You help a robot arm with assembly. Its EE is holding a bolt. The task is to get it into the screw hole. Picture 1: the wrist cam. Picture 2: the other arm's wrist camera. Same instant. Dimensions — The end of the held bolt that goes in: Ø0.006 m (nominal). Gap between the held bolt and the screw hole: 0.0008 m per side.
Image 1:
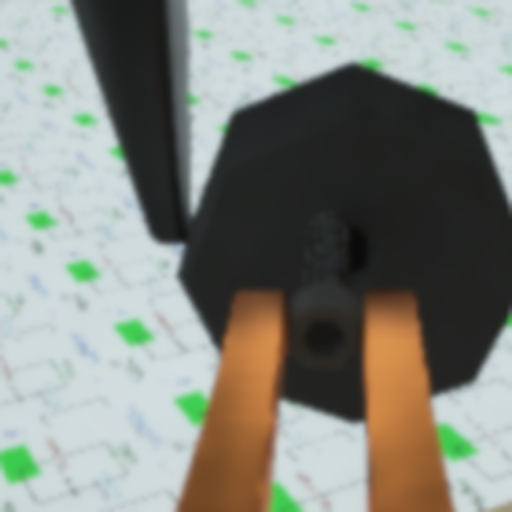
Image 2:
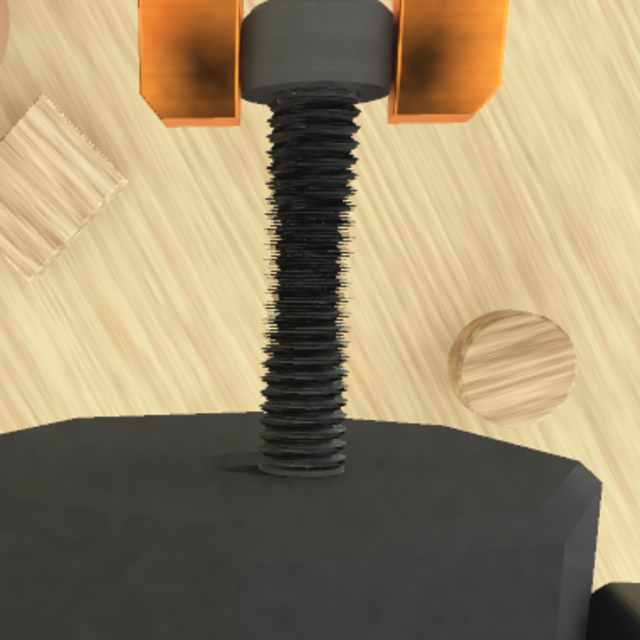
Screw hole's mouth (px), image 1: (344,254)
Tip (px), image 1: (328,232)
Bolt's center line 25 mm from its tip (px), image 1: (325,321)
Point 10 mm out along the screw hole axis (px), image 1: (344,288)
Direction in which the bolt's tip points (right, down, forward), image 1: [0.00, -0.50, 0.86]
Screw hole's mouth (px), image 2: (269,462)
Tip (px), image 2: (300,470)
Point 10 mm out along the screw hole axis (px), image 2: (274,321)
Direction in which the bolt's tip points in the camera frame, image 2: [0.00, 0.98, 0.20]
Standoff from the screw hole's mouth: 0.0 cm
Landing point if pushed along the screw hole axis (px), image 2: (300,473)
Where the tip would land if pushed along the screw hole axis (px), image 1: (328,231)

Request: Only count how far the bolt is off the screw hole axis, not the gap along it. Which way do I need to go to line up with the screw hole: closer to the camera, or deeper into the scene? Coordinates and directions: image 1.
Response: Deeper into the scene.

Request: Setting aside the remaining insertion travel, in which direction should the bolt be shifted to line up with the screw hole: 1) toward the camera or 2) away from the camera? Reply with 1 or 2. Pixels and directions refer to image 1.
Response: 2

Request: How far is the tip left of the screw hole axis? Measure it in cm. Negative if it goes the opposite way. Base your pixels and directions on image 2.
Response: -0.2

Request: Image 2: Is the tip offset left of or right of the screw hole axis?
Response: Right
